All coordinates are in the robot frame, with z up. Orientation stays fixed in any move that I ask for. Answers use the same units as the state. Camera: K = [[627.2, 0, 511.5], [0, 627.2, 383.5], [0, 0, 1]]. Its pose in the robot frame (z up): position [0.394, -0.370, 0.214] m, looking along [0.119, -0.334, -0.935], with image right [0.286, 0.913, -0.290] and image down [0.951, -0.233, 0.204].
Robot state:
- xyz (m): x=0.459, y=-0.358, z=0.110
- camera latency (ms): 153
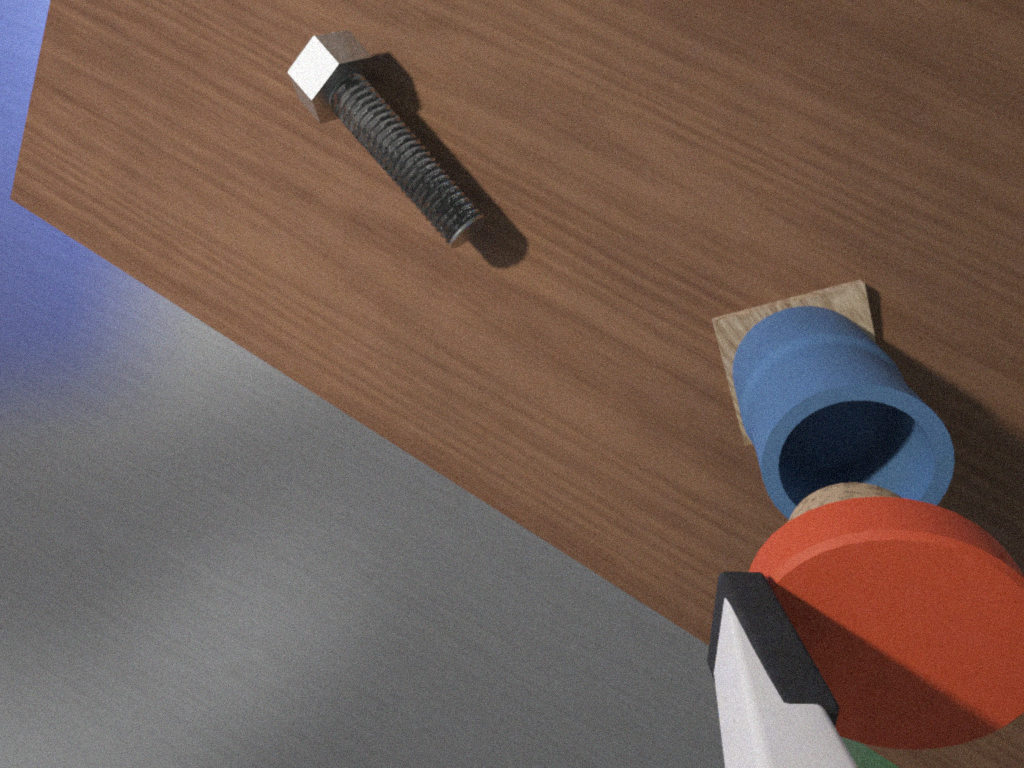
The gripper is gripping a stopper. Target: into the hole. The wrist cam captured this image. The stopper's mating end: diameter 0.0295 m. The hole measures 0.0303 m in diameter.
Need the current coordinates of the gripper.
x=0.459, y=-0.358, z=0.110
